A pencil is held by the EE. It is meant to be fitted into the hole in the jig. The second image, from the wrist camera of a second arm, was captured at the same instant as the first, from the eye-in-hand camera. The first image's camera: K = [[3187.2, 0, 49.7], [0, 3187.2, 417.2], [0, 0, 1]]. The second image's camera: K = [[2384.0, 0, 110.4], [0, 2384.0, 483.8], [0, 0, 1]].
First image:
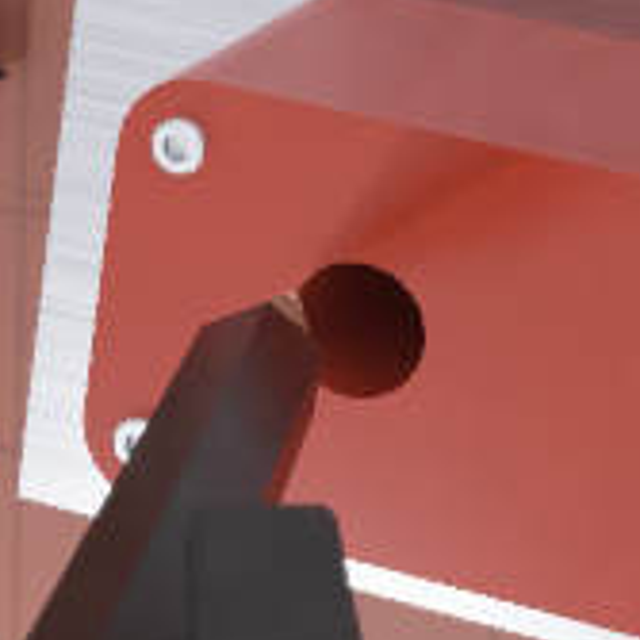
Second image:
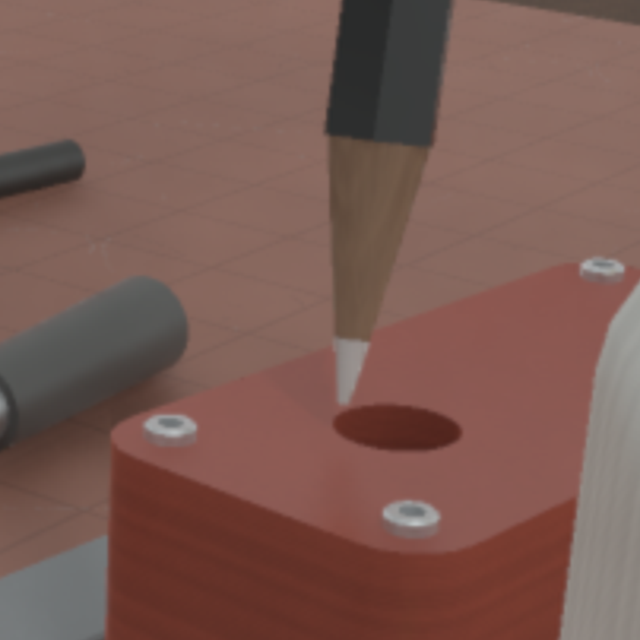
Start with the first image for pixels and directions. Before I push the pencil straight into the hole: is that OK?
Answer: No. Swing the pencil's rear end 13 degrees to the left and 3 degrees toward the bottom of the picture, pivoting on its leading end. Move the pencil 0.0045 m to the right and 0.0029 m toward the bottom of the picture. Then guide it straight in.
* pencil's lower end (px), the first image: (291, 298)
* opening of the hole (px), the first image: (356, 330)
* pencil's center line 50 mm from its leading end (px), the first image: (207, 477)
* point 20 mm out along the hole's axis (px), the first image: (272, 405)
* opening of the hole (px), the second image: (397, 427)
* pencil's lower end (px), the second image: (343, 403)
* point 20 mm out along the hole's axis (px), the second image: (415, 205)
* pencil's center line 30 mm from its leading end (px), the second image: (391, 50)
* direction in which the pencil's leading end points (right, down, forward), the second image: [-0.12, 0.98, 0.18]
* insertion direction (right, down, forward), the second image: [-0.03, 0.92, 0.39]
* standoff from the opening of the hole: 0.0028 m
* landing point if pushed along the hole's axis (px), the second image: (341, 433)
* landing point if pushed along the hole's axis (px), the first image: (303, 288)

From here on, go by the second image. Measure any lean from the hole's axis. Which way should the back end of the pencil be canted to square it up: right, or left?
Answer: It should be canted left.

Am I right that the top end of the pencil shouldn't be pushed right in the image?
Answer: Yes
